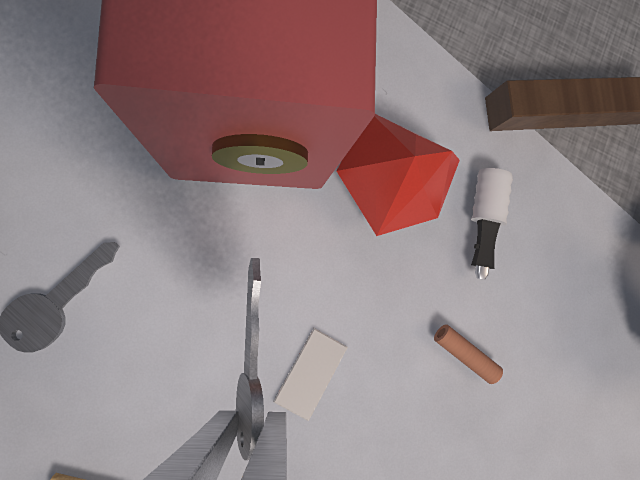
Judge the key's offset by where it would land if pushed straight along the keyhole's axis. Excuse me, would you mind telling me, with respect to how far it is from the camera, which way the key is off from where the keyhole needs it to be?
Too near the camera
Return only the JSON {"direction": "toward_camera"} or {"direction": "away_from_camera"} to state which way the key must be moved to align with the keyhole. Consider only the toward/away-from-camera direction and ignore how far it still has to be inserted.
{"direction": "away_from_camera"}
